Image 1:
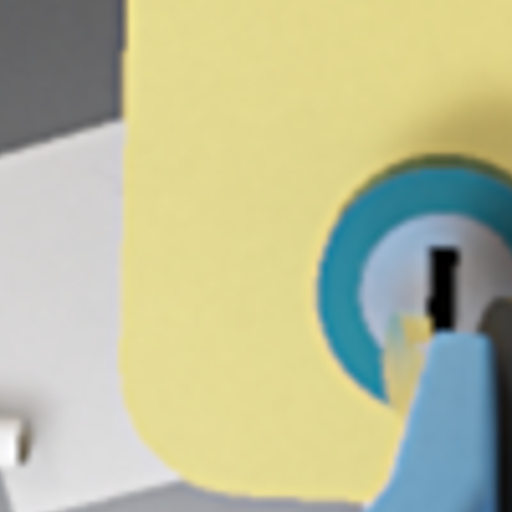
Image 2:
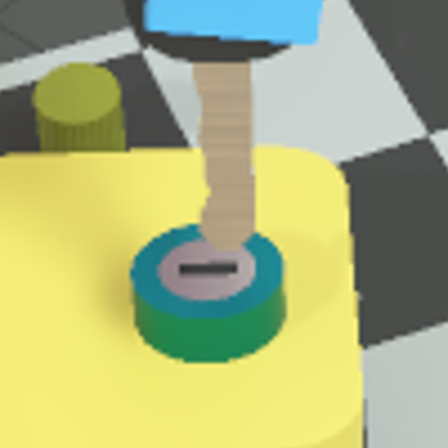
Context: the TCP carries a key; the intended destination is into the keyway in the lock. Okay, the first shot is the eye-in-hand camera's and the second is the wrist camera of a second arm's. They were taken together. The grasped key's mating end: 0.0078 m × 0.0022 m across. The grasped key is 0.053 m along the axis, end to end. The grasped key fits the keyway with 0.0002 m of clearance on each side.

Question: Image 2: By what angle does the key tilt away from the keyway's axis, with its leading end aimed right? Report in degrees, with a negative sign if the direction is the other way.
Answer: -1.2
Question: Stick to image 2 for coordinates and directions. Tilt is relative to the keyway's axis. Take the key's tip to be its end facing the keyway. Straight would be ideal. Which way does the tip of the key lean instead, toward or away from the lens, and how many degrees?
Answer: Toward the lens, 14.8°
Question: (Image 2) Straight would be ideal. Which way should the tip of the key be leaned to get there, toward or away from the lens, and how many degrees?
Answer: Away from the lens, 14.8°
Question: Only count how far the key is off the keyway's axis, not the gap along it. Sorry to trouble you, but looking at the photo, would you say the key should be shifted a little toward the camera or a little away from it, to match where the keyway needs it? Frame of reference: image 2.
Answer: away
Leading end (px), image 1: (396, 346)
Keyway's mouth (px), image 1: (442, 294)
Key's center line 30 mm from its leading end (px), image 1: (492, 455)
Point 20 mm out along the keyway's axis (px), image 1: (438, 349)
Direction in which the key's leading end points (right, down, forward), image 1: [-0.21, -0.13, 0.97]
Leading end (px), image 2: (228, 247)
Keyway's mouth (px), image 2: (207, 269)
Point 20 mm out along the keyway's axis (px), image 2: (200, 154)
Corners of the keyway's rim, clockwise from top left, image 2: (178, 264), (236, 262), (237, 274), (178, 276)
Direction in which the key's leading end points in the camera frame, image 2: [0.01, 0.91, 0.43]
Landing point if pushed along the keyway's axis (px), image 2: (230, 284)
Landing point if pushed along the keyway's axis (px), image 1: (399, 328)
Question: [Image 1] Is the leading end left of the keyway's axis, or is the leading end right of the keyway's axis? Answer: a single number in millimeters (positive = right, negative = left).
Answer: -3.7
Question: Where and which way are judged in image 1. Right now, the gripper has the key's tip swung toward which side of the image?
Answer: Left
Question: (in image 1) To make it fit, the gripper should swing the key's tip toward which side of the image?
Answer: Right
